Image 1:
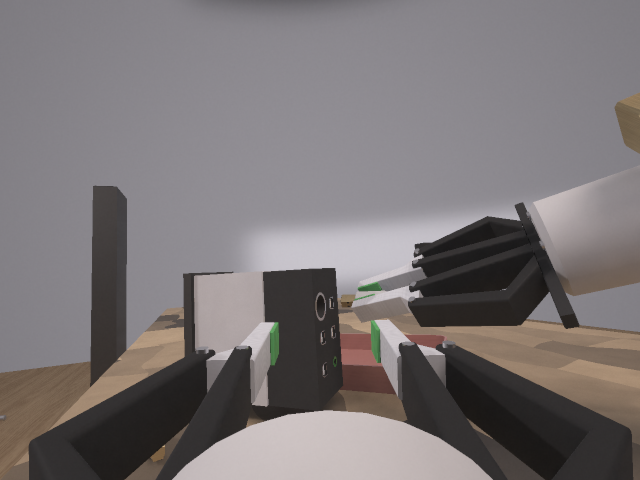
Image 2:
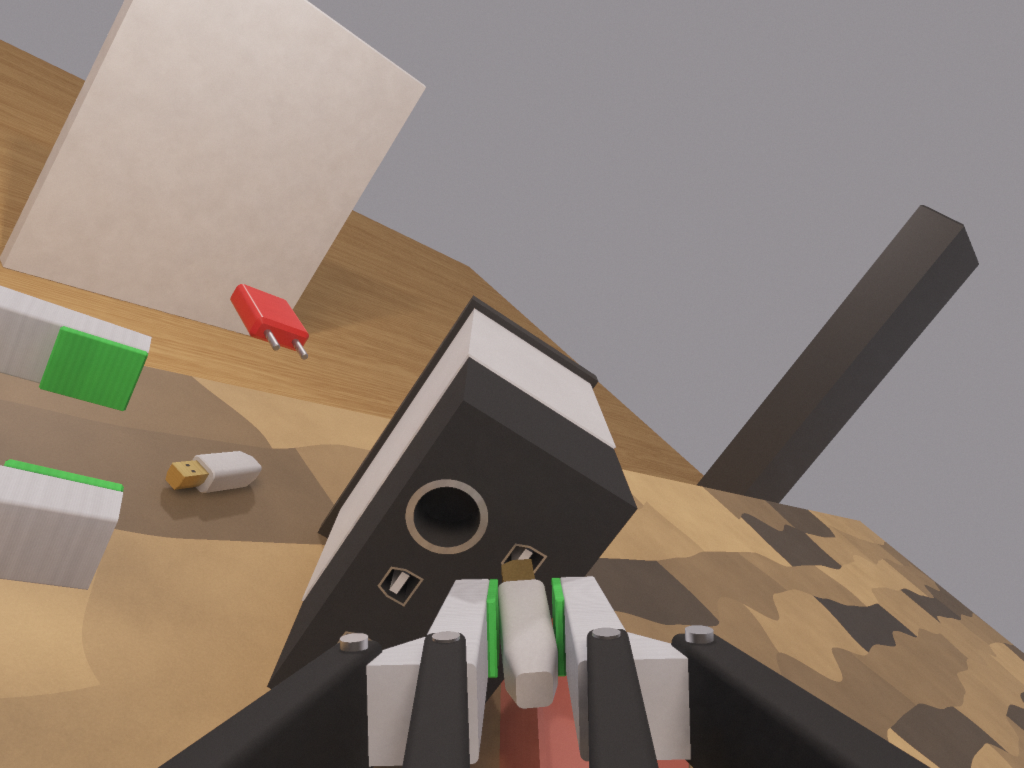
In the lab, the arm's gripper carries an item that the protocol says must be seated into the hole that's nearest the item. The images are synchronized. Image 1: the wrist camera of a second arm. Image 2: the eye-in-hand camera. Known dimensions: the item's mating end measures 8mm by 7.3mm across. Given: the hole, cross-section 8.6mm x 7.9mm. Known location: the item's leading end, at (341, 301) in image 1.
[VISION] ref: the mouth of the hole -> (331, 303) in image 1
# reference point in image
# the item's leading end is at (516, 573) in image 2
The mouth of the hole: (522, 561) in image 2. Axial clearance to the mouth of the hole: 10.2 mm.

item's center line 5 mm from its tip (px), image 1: (348, 301)
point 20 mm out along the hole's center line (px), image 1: (354, 302)
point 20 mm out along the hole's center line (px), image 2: (525, 605)
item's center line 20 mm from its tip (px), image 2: (524, 624)
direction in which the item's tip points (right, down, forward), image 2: [-0.08, -0.33, 0.94]
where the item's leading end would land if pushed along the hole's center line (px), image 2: (515, 552)
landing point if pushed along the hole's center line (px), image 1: (329, 301)

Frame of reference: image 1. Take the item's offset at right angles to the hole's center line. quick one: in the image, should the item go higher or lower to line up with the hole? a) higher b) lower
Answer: b

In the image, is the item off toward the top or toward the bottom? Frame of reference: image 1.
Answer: Top

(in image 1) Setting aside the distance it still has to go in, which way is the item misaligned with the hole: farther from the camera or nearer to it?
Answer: Nearer

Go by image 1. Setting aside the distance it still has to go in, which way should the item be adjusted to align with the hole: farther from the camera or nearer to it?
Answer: Farther

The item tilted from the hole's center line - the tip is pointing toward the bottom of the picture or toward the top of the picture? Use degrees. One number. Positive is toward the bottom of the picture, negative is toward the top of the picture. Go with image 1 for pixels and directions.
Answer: 0

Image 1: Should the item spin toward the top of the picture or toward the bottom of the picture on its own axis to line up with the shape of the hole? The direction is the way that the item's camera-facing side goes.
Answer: up

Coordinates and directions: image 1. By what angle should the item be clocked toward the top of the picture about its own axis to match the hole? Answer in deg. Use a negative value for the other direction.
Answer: 35
